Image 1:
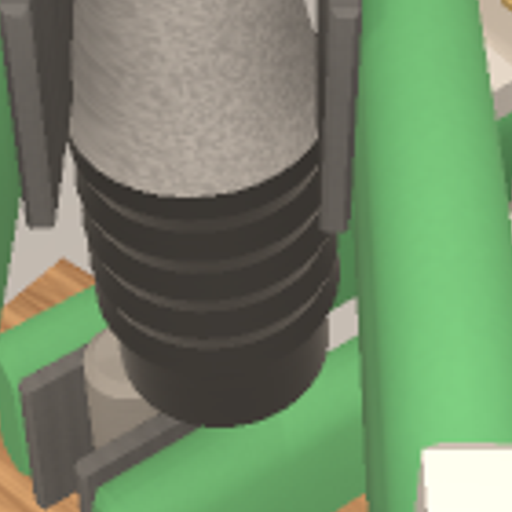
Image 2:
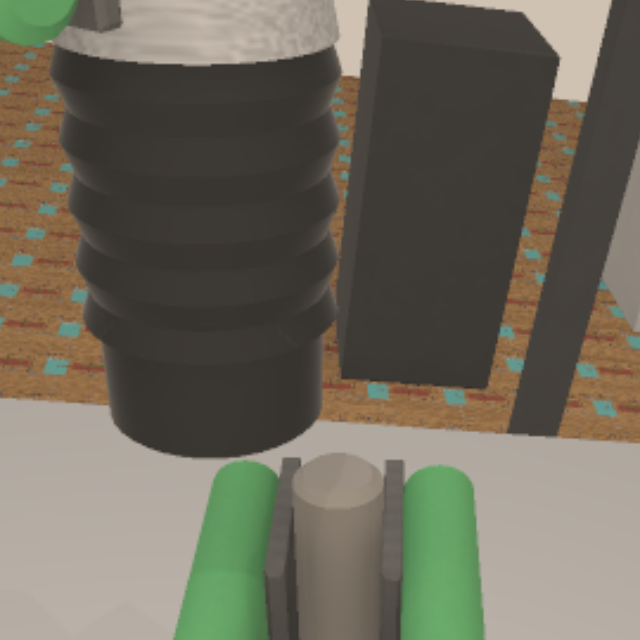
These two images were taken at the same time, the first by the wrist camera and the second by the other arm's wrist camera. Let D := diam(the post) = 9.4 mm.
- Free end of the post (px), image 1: (129, 352)
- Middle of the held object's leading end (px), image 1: (224, 338)
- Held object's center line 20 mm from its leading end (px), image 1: (208, 192)
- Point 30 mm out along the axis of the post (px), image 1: (107, 143)
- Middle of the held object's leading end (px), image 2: (217, 404)
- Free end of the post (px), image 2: (338, 472)
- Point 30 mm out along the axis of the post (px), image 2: (334, 176)
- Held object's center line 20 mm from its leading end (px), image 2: (204, 186)
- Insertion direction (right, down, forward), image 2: [0.00, 0.79, 0.61]
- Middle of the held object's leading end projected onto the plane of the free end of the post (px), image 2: (226, 495)
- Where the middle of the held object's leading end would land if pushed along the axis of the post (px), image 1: (227, 405)
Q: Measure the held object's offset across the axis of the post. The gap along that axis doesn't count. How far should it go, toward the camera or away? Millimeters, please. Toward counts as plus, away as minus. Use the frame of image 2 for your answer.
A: -3 mm
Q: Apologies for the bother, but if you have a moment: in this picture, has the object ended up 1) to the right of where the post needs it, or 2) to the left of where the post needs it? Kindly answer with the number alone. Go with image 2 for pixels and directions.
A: 2
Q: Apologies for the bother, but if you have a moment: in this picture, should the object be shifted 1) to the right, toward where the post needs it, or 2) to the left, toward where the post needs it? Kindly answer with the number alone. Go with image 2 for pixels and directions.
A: 1
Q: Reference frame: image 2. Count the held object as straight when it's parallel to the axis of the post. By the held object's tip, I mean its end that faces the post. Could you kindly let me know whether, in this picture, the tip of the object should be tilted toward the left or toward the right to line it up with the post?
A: The tip should be tilted toward the right.
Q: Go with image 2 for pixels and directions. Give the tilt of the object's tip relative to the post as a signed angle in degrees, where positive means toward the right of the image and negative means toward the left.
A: -1.7°
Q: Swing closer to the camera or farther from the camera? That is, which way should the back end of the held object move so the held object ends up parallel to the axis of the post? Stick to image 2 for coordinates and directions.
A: Closer
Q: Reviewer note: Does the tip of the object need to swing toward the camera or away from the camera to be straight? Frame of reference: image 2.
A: The tip needs to swing 1.6° away from the camera.
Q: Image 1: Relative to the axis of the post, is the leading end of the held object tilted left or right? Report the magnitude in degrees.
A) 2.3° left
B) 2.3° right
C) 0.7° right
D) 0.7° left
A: B
